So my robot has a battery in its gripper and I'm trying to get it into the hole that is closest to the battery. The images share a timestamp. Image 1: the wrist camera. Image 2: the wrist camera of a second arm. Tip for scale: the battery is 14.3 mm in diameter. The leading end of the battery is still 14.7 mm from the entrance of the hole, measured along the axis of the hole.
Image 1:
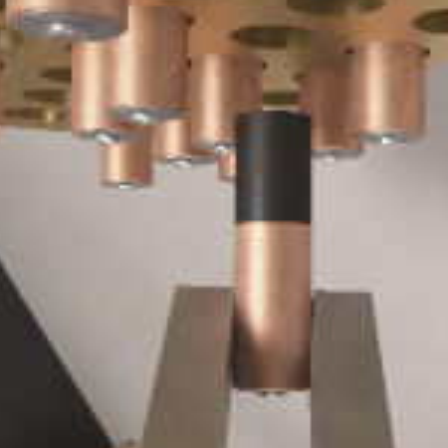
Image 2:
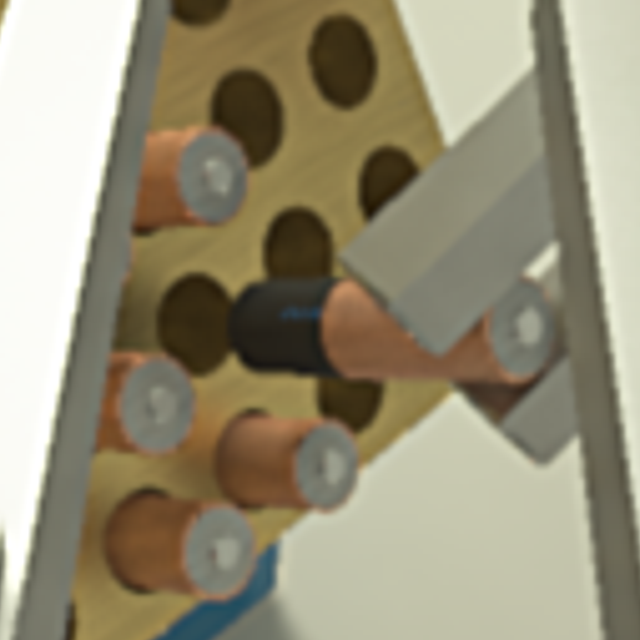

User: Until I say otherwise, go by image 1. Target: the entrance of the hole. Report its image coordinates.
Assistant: [274, 37]
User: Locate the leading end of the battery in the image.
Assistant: [273, 116]
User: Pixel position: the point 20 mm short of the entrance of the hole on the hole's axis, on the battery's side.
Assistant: [273, 144]
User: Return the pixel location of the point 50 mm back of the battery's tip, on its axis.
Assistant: [272, 389]
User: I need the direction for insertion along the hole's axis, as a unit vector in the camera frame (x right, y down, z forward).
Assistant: [0.01, -1.00, 0.05]
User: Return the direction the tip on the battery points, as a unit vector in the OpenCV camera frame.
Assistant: [0.00, -1.00, 0.05]
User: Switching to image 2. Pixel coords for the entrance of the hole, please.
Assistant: [197, 325]
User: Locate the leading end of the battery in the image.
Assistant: [261, 327]
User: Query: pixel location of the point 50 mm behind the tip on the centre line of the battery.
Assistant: [522, 327]
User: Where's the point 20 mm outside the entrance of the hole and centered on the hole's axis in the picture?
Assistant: [286, 326]
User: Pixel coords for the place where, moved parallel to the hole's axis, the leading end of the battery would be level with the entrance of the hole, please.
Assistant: [196, 326]
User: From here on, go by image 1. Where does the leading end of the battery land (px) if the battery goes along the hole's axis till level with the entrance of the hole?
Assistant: [274, 37]
